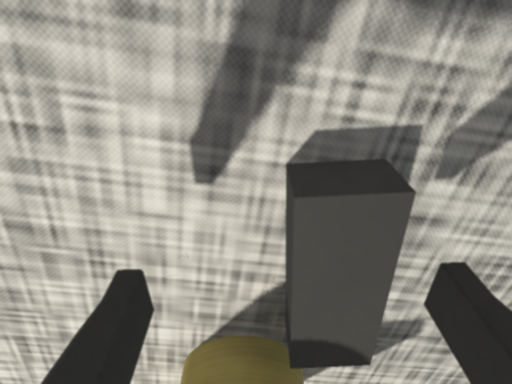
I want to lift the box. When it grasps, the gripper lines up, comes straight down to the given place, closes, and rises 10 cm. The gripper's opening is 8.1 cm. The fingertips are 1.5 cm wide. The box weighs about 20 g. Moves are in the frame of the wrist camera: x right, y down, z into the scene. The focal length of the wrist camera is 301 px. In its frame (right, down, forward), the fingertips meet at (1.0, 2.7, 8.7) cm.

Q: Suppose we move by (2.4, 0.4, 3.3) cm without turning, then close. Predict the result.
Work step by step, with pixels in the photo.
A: Open fingertips: (240, 273) and (443, 269)
Their height above the table: 1.4 cm
Way in: clear.
The fingers overlap it by 1.0 cm from their tips.
Width at the pads: 3.6 cm
Once gripped, the pads press on it head-on.
Weight: about 20 g
Center of mass: (332, 275), 0.4 cm horizontally from the middle of where it's gripped
The pads can hold that.
Answer: It's held firmly, and lifts cleanly.
